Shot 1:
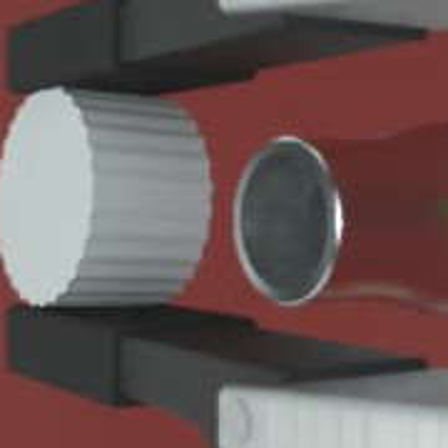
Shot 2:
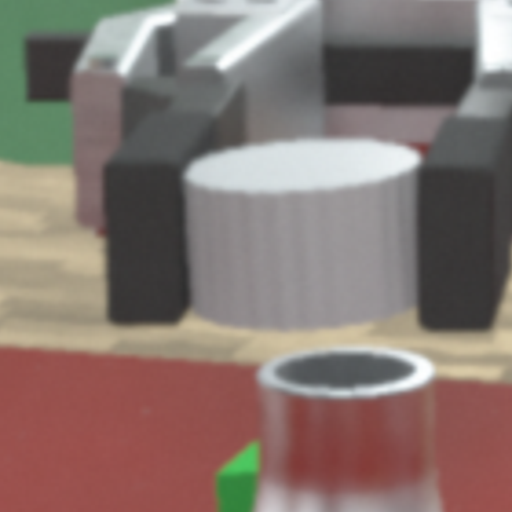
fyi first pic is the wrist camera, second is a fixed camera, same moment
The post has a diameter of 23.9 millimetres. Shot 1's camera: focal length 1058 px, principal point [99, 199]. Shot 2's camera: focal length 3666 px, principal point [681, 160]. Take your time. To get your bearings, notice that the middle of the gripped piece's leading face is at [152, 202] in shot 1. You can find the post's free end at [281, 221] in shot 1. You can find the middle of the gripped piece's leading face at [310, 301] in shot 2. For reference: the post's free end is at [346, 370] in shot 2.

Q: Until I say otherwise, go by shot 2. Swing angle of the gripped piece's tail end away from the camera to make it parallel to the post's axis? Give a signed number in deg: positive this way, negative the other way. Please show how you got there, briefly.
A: If it were straight, the gripped piece would be seen about 75° from end-on
It's seen about 76° from end-on
Its tail end leans 76 - 75 = 1° further from the camera, so its leading end points nearer to the camera
Final answer: -1

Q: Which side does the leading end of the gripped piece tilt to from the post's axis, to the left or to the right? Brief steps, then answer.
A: Leading end at [310, 301]
10 mm back along its center line: [305, 226]
If it were straight, that would be at [309, 226]
The difference has a component of 3.9 px to the left
At about 7.75 px/mm, that's 3.9 / 7.75 = 0.5 mm
Its tail end leans asin(0.5 / 10) = 3° that way, so its leading end points to the right
Final answer: Right

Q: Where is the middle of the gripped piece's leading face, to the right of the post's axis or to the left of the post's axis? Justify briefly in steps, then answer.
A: Leading end at [310, 301], post at [346, 370]
Gap along the axis ≈ 13.2 mm
Pushed straight on, it lands at [312, 398]
Its miss has a component of 34.1 px to the left
Scale that way ≈ 7.56 px/mm
Offset = 34.1 / 7.56 = 4.5 mm
Final answer: Left

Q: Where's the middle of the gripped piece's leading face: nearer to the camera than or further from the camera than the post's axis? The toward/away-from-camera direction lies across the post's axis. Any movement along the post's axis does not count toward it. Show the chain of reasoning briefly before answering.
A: Shot 2: leading end at [310, 301], post at [346, 370]
Shot 1: leading end at [152, 202], post at [281, 221]
Let g be the gap along the axis, d the offset away from shot 2's camera, and s the offset to the right in shot 2
s ≈ -4.5 mm
In shot 2 it looks 9.1 mm out along the axis: 0.96 g + 0.27 d = 9.1
In shot 1 it looks 18.7 mm out along the axis: 0.78 g - 0.62 d - 0.07 s = 18.7
Solving: g = 13.2 mm, d = -13.1 mm
Final answer: Nearer
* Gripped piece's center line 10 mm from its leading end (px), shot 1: [92, 198]
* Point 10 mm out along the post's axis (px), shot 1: [223, 221]
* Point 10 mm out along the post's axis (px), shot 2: [345, 298]
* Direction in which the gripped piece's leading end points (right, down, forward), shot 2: [0.04, 0.98, 0.21]
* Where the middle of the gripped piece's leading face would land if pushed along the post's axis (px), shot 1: [225, 201]
